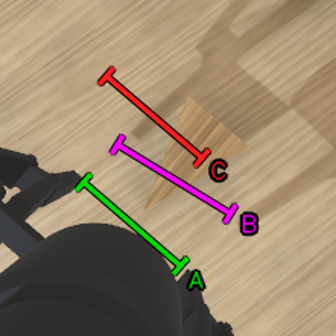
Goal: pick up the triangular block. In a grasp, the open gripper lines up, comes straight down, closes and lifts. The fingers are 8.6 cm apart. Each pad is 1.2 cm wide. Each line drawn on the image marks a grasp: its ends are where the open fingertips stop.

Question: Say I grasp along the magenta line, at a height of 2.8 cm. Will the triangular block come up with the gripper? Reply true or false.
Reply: true
